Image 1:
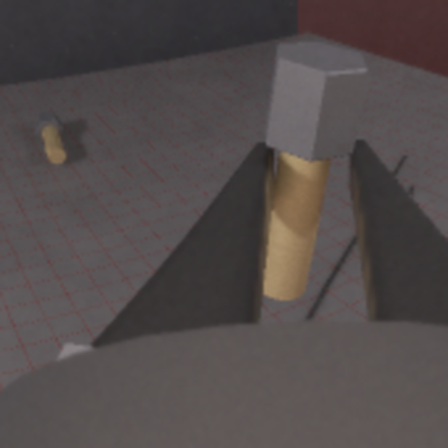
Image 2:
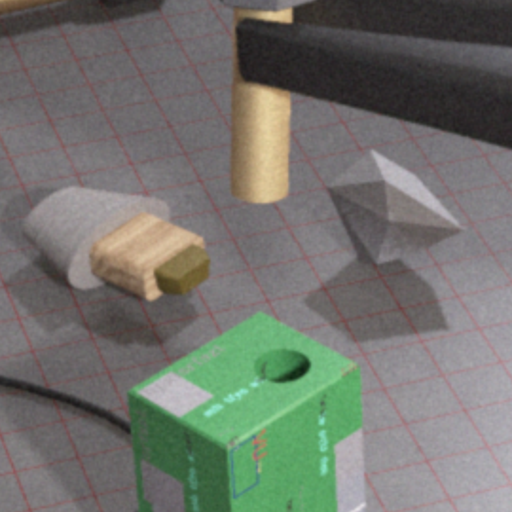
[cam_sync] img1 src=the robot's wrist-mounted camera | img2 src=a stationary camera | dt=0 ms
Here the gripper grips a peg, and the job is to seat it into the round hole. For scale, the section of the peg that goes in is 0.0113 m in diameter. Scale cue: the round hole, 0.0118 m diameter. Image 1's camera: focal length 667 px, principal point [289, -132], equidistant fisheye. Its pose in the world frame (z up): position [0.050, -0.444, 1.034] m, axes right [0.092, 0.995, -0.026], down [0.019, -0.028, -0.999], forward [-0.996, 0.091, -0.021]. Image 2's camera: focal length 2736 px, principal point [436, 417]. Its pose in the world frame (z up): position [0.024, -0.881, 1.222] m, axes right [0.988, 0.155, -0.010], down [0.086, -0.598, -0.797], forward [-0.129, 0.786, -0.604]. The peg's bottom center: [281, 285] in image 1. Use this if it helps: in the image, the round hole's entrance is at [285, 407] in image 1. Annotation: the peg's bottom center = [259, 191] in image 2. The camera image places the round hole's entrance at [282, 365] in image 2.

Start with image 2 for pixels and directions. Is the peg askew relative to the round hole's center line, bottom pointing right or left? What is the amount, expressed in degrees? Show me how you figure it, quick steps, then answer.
Bottom at [259, 191]
30 mm back along its center line: [261, 47]
If it were straight, that would be at [251, 57]
The difference has a component of 11.2 px right
At about 5.25 px/mm, that's 11.2 / 5.25 = 2.1 mm
Its top leans asin(2.1 / 30) = 4° that way, so its bottom points left
=> 4 deg left
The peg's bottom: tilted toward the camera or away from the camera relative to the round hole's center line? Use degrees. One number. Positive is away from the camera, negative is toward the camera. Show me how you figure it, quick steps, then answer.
If it were straight, the peg would be seen about 58° from end-on
It's seen about 67° from end-on
Its top leans 67 - 58 = 9° away from the camera, so its bottom points toward the camera
=> -9
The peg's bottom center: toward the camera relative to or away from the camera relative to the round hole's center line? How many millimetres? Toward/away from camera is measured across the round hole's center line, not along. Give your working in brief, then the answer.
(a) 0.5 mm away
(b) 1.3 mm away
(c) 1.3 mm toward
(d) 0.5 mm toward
Image 2: bottom at [259, 191], round hole at [282, 365]
Image 1: bottom at [281, 285], round hole at [285, 407]
Let g be the gap along the axis, d the offset away from image 2's camera, and s the offset to the right in image 2
s ≈ -2.7 mm
In image 2 it looks 34.6 mm out along the axis: 0.81 g + 0.59 d = 34.6
In image 1 it looks 0.5 mm across the axis (right is positive): 0.96 d + 0.29 s = 0.5
Solving: g = 41.7 mm, d = 1.3 mm
=> b
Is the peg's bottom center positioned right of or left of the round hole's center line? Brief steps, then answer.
Bottom at [259, 191], round hole at [282, 365]
Gap along the axis ≈ 41.8 mm
Pushed straight in, it lands at [268, 362]
Its miss has a component of 13.3 px left
Scale that way ≈ 4.86 px/mm
Offset = 13.3 / 4.86 = 2.7 mm
=> Left
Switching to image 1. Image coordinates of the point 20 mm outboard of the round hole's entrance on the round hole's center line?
[282, 357]
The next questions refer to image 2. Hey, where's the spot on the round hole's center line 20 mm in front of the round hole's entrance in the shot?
[278, 285]
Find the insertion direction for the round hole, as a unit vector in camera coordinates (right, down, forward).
[0.01, 0.80, 0.60]
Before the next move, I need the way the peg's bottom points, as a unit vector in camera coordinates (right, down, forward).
[-0.05, 0.88, 0.47]
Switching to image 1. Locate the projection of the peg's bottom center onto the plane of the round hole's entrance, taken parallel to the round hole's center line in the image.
[286, 399]
